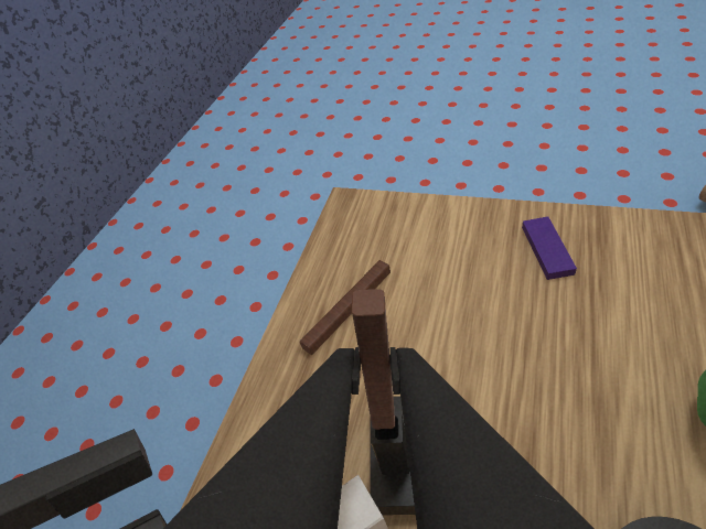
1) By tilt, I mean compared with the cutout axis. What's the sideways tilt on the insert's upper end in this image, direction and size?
Right, 3°

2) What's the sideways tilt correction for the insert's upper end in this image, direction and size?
Left, 3°

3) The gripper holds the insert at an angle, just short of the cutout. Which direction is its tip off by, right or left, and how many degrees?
Left, 3 degrees
